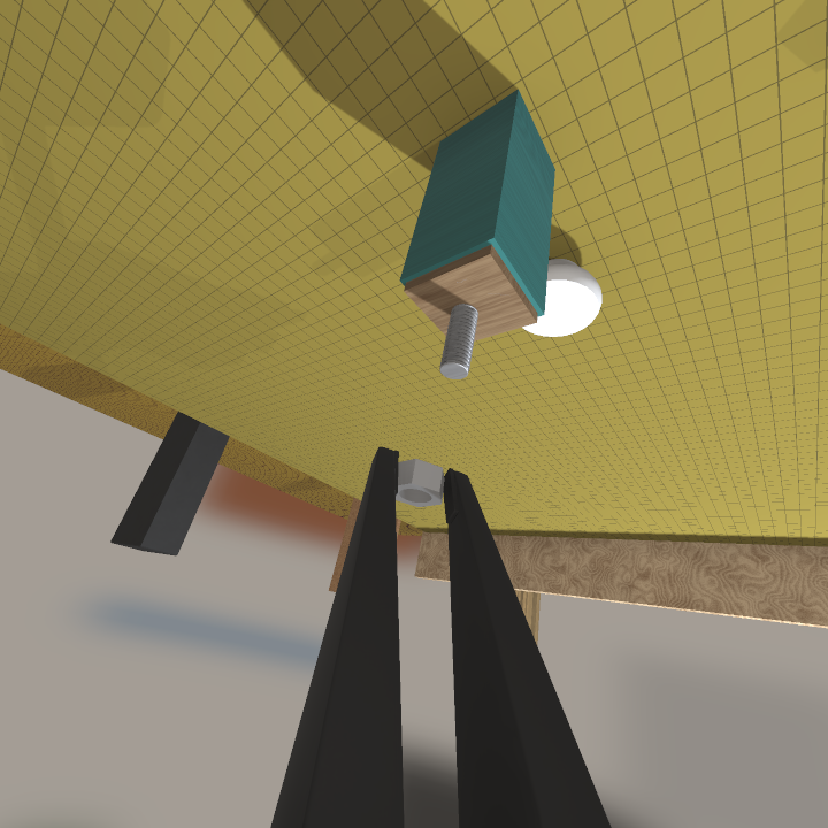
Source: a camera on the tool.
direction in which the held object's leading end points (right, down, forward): [0.16, -0.82, 0.55]
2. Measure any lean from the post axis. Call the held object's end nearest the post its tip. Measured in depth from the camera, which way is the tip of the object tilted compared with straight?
Away from the camera
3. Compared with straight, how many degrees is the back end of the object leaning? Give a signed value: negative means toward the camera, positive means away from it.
-6.4°
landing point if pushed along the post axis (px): [436, 389]
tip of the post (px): [453, 372]
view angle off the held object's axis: 64.3°
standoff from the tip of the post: 38 mm
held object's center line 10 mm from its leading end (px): [415, 495]
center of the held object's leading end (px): [419, 471]
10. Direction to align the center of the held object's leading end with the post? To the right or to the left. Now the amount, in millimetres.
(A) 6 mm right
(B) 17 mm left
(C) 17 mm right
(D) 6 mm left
A
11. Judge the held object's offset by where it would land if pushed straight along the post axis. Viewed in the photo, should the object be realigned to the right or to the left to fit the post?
Right
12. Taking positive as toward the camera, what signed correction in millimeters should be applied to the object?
+15 mm
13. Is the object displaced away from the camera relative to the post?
Yes
